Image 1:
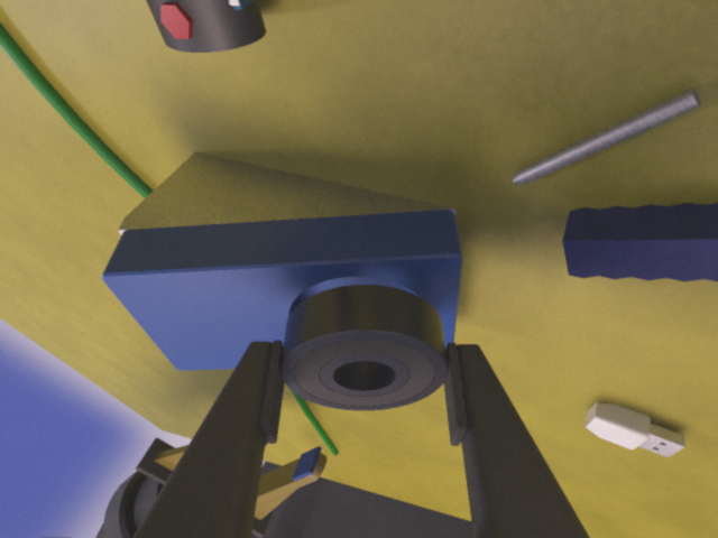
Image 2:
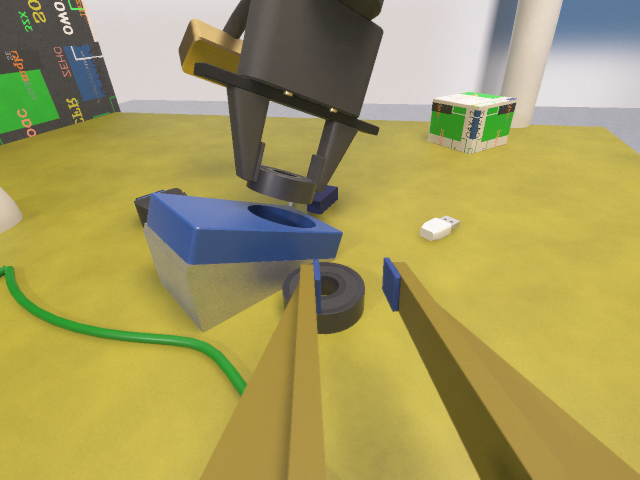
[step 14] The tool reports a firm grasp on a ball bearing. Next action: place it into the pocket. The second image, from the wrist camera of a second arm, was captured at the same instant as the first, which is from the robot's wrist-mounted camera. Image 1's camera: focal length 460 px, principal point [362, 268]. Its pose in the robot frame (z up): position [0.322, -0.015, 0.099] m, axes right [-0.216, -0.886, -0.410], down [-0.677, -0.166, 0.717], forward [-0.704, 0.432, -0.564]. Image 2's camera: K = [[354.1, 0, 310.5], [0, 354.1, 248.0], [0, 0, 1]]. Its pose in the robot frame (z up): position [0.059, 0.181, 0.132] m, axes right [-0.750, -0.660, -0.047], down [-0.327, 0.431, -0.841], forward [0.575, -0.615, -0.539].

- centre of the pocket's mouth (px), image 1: [358, 321]
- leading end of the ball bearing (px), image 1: [364, 332]
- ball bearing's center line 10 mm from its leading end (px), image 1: [364, 364]
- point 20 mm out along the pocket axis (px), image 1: [358, 378]
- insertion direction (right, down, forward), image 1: [0.01, -0.76, 0.65]
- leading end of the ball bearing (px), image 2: [279, 193]
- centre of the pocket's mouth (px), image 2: [282, 215]
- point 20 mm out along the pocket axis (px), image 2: [289, 185]
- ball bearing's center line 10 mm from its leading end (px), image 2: [283, 178]
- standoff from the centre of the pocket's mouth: 11.6 mm
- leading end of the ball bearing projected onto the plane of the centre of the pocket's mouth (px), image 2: [275, 210]
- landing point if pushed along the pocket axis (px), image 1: [364, 300]
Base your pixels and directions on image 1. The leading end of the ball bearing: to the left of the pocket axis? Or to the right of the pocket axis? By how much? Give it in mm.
right, 1.6 mm
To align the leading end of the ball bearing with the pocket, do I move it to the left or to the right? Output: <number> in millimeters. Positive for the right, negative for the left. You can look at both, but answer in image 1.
-1.6
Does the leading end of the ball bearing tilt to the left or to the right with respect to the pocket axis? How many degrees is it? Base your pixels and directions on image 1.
left, 0.8°
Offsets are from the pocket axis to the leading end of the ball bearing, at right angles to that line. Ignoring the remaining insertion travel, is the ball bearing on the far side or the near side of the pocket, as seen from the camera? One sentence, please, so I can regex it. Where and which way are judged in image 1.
It is on the near side.
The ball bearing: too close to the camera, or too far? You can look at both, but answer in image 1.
Too close
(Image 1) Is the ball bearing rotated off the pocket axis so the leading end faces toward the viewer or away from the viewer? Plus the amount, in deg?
away, 0.1°
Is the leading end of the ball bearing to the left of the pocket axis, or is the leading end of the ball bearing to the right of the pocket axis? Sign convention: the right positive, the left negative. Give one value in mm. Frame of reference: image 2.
-5.1
